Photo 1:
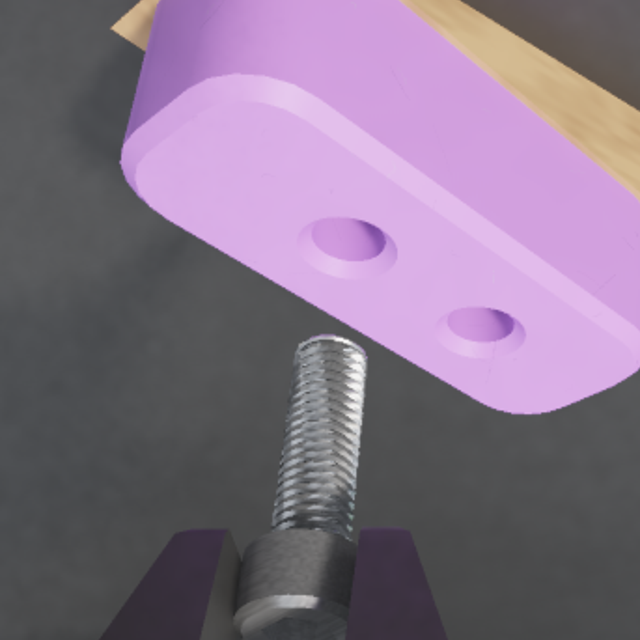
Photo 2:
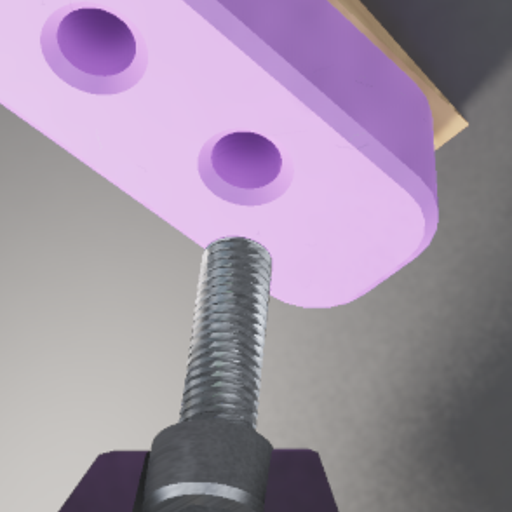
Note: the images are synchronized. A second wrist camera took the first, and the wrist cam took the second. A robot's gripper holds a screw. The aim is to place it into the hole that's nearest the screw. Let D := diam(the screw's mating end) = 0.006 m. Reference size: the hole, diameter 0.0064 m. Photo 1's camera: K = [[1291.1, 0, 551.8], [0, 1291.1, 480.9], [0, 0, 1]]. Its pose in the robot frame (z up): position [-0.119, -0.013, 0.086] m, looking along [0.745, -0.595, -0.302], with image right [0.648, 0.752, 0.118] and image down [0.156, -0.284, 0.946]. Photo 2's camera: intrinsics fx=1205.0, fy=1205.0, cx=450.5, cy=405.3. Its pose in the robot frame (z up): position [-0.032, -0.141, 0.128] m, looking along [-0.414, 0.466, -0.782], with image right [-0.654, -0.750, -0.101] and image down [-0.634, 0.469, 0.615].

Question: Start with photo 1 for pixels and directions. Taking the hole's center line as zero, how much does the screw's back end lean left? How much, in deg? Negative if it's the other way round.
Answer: -1

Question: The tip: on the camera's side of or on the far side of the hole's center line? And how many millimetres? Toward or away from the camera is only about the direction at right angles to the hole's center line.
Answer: camera's side, 0.7 mm

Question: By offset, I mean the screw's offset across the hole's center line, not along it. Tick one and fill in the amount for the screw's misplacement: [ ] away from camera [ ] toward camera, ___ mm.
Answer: Toward camera, 0.7 mm

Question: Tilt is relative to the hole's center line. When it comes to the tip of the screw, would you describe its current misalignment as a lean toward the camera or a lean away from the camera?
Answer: Away

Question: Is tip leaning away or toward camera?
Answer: away
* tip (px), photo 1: [331, 356]
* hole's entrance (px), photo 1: [347, 249]
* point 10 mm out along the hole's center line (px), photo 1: [334, 346]
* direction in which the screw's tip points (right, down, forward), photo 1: [-0.01, -0.82, 0.57]
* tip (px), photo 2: [238, 257]
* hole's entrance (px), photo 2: [245, 168]
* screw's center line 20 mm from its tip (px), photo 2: [213, 457]
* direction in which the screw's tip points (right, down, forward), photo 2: [-0.01, -0.82, 0.57]
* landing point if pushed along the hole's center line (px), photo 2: [246, 174]
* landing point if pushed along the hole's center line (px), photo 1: [346, 244]
